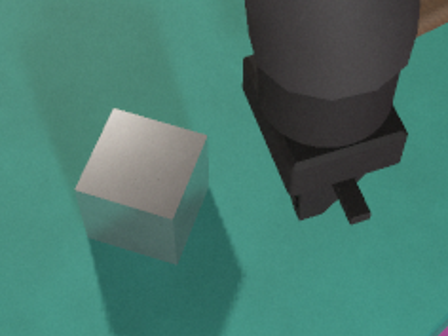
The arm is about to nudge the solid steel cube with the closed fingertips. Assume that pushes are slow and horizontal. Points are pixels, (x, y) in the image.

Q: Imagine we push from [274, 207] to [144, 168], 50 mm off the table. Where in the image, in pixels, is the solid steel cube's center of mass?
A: [145, 187]

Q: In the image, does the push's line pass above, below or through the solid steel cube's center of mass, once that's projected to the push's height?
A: Through it

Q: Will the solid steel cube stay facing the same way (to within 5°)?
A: Yes.
